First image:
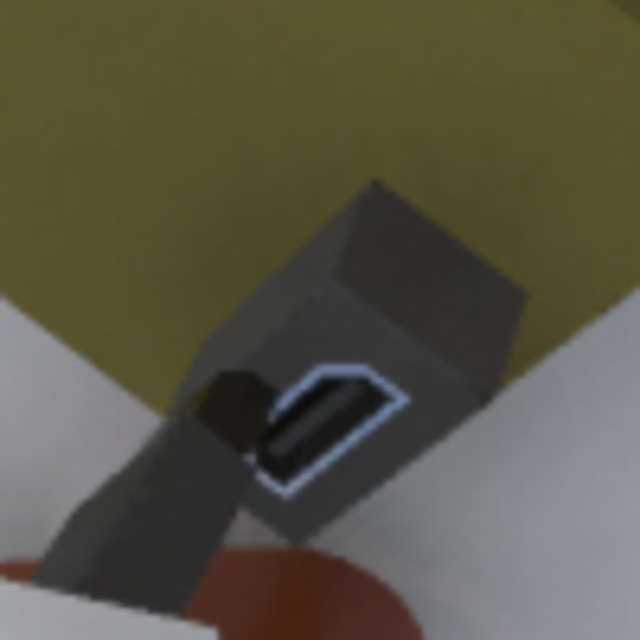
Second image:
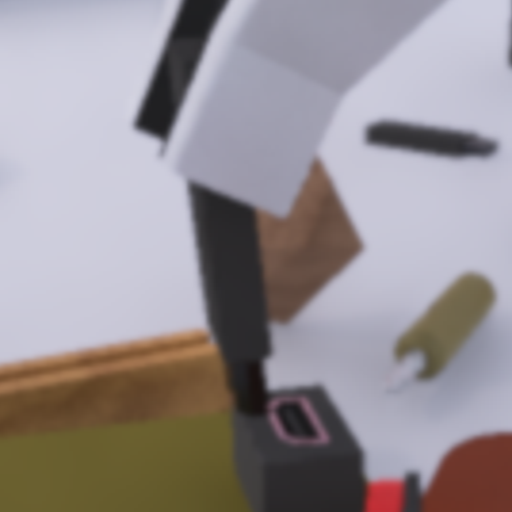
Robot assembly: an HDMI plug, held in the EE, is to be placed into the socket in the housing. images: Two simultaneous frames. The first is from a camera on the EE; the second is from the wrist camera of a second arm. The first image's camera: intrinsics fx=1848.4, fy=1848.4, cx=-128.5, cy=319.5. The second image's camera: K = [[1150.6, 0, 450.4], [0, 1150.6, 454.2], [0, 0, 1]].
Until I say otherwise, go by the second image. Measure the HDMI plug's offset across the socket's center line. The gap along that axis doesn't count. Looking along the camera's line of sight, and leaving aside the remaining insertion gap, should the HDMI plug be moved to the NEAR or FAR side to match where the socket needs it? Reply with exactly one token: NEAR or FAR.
FAR

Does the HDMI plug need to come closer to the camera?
No.

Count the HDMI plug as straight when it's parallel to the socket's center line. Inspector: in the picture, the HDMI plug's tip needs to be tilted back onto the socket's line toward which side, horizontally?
Left

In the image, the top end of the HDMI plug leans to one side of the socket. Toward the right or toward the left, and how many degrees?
Toward the left, 4.2°

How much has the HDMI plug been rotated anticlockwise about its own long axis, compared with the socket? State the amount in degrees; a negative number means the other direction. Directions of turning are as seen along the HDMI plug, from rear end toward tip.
-0.8
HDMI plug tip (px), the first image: [207, 420]
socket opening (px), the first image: [312, 425]
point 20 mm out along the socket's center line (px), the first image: [238, 604]
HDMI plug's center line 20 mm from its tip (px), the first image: [105, 588]
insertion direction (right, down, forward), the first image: [0.42, -0.60, 0.68]
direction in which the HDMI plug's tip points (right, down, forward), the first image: [0.48, -0.55, 0.68]
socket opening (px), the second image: [294, 420]
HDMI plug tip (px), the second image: [246, 397]
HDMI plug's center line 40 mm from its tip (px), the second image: [211, 124]
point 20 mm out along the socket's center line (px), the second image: [291, 297]
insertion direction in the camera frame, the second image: [-0.04, 0.88, 0.47]
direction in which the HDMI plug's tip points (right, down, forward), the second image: [0.03, 0.87, 0.49]
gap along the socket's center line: 5.3 mm
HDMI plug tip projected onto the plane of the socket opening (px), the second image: [248, 430]
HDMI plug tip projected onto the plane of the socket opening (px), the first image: [227, 377]
